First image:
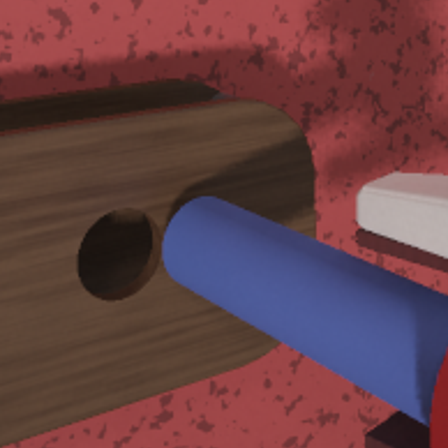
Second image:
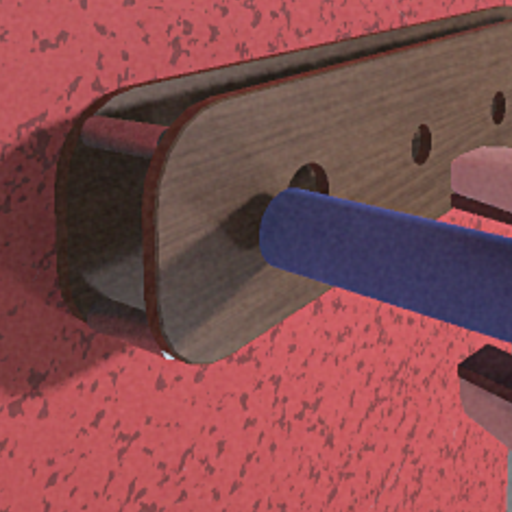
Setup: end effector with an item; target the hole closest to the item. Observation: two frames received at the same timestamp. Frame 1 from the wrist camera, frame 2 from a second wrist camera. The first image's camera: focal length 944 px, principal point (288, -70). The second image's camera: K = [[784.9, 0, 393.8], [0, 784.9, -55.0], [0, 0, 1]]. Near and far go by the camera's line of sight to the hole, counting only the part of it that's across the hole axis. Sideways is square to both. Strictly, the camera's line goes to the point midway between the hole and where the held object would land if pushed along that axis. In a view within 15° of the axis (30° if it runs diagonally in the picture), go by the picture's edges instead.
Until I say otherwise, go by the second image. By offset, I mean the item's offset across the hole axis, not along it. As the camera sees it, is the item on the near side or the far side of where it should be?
the near side
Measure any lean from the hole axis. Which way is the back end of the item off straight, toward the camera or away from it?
Toward the camera, by 5°.
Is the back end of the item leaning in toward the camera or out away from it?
toward
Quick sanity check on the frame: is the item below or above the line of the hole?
Below
